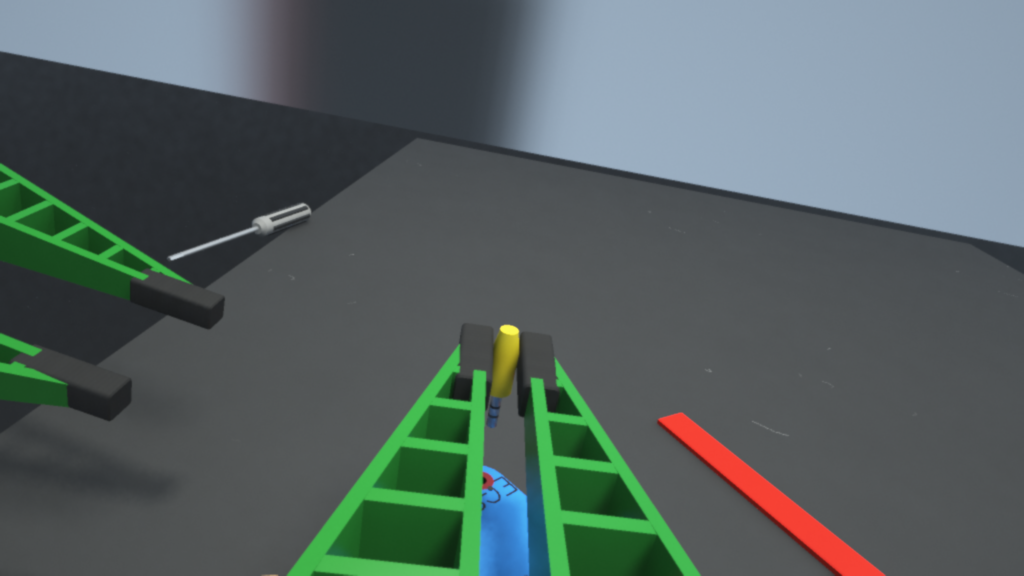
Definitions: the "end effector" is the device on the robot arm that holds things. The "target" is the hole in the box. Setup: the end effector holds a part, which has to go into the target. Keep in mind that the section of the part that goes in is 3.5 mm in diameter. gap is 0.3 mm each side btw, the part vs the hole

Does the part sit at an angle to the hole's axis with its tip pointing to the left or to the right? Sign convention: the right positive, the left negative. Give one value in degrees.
0
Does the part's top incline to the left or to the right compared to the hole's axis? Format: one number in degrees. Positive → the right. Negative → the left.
0
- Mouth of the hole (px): (480, 480)
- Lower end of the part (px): (491, 425)
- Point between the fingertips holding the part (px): (504, 343)
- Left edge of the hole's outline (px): (475, 479)
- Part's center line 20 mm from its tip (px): (501, 374)
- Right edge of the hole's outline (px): (486, 481)
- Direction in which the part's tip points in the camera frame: [-0.17, 0.90, 0.40]
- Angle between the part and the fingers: 90 deg
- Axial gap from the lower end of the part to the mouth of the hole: 2.28 cm
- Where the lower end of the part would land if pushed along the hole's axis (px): (481, 479)
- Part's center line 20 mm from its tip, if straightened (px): (501, 374)
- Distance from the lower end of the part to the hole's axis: 0.02 cm
